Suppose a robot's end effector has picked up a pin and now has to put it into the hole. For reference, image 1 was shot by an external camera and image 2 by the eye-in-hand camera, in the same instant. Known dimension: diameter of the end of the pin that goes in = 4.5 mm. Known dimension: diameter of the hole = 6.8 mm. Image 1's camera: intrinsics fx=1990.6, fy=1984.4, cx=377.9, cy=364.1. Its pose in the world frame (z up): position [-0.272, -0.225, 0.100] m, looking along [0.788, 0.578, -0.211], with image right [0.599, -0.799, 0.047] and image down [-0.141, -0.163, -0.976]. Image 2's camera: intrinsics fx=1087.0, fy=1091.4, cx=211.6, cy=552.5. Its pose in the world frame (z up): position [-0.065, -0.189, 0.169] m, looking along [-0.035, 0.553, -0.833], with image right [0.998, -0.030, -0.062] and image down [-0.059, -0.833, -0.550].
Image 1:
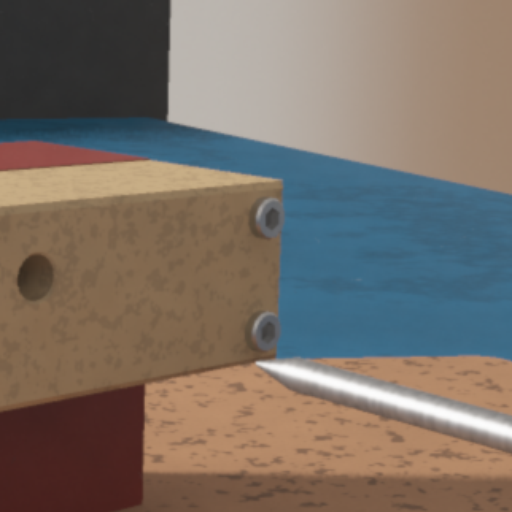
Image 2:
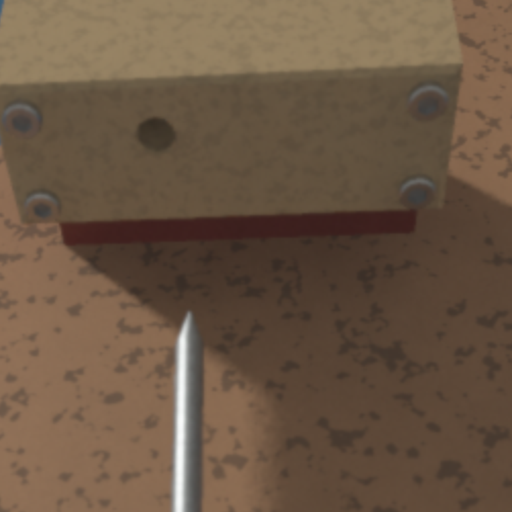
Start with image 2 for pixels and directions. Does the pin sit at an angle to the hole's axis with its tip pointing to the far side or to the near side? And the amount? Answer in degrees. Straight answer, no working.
2° to the near side
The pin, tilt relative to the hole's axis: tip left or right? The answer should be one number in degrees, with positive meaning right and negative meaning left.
-1
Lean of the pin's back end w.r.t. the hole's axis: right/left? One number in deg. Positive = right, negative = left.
1
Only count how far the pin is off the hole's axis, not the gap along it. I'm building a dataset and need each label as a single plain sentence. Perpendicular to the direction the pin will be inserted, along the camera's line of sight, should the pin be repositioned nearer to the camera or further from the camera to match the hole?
It should be repositioned nearer to the camera.
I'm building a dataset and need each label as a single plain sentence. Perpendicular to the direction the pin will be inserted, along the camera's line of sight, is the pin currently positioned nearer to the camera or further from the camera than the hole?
It is positioned further from the camera.
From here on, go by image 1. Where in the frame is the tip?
[257, 363]
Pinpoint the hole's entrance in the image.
[37, 278]
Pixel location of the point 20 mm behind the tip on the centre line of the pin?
[373, 395]
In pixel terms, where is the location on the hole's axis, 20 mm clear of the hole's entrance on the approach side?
[135, 299]
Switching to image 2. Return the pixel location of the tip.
[190, 313]
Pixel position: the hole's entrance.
[156, 136]
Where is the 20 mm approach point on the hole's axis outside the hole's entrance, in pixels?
[150, 211]
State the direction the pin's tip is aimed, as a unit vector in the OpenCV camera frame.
[0.00, -0.86, 0.52]
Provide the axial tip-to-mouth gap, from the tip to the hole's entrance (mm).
36.8
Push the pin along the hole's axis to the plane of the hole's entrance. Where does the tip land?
[196, 168]
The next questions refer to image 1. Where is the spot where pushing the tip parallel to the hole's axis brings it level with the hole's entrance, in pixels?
[71, 320]
